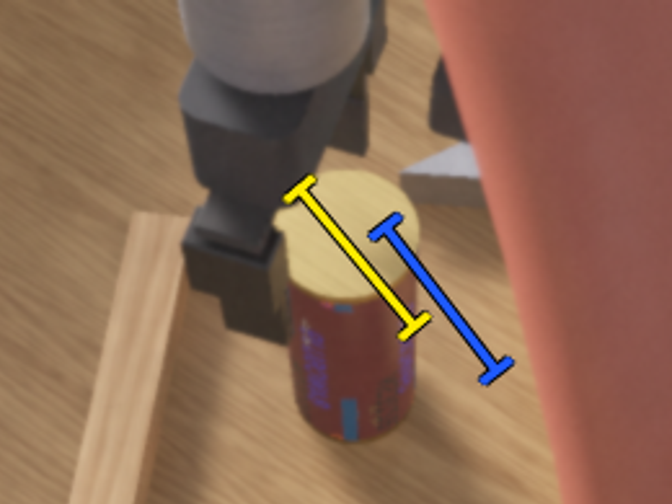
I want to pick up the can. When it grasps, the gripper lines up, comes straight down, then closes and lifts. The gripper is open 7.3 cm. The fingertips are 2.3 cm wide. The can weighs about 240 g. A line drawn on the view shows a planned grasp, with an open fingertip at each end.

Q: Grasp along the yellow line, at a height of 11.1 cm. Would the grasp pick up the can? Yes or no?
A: Yes
